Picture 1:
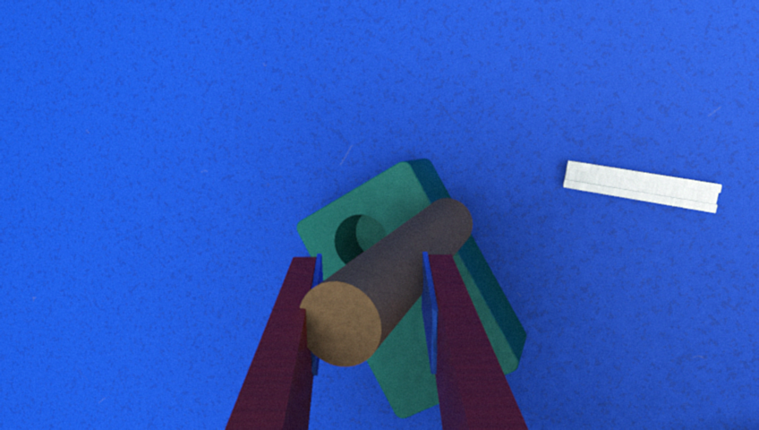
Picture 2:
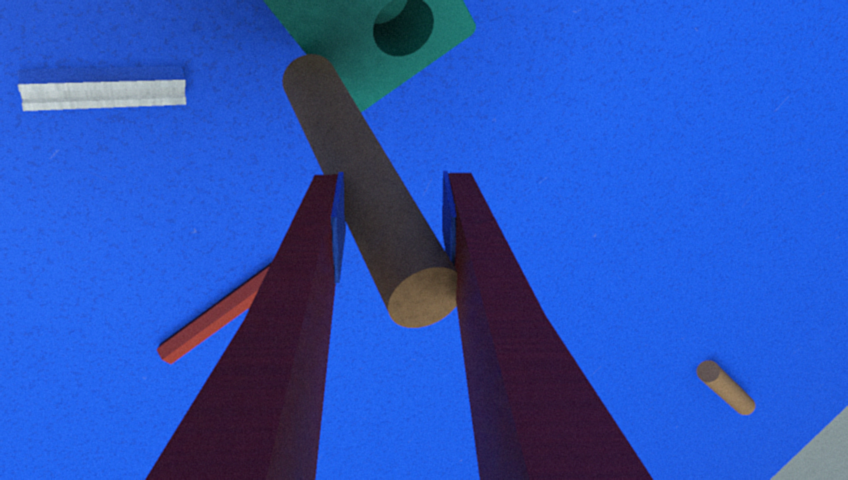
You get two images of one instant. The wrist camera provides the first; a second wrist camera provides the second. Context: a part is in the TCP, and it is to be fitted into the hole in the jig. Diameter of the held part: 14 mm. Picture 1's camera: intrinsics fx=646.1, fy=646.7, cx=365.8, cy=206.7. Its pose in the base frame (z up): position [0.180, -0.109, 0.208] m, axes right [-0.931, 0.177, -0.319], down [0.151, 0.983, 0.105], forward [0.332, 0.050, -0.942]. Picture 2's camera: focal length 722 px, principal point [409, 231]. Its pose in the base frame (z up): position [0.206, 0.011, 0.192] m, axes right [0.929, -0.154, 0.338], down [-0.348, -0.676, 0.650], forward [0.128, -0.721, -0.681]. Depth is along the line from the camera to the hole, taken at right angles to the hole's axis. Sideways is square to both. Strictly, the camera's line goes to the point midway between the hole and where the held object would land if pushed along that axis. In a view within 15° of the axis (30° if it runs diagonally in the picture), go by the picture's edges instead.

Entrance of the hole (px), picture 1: [360, 242]
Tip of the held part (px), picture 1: [447, 223]
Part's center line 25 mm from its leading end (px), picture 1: [426, 242]
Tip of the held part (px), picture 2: [309, 79]
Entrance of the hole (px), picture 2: [403, 27]
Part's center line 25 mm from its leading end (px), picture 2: [335, 128]
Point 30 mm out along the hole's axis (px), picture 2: [446, 85]
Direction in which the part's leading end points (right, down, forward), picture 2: [-0.34, -0.60, 0.72]
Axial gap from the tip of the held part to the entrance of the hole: 5.2 mm
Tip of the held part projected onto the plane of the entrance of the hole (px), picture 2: [304, 69]
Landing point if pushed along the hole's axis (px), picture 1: [451, 220]

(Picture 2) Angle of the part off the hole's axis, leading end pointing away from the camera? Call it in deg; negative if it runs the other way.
3.2

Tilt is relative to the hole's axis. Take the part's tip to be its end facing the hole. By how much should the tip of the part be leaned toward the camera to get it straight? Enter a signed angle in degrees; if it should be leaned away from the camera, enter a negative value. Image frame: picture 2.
3.2°

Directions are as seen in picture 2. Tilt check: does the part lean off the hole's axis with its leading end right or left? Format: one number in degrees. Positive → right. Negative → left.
-1.7

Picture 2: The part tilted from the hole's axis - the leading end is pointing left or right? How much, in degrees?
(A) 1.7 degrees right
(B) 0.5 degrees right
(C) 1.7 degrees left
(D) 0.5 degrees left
C

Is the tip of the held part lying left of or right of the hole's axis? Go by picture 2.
Left

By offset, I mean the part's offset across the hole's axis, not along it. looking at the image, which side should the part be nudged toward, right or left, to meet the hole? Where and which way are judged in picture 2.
right

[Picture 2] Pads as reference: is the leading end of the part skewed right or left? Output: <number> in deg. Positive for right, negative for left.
-18.5

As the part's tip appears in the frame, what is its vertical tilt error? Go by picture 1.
Tip tilted up

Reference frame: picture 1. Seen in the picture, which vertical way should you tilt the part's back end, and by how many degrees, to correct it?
Up, 3.0°
